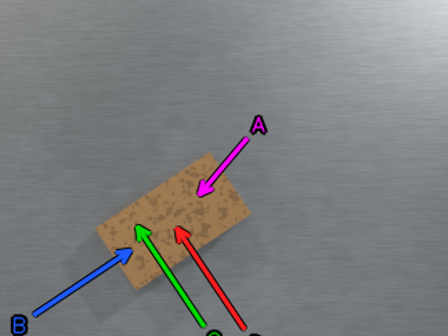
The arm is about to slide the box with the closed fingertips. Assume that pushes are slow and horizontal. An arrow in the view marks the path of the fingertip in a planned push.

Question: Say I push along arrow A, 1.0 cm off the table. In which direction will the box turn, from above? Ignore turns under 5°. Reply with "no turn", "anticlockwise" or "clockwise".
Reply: no turn
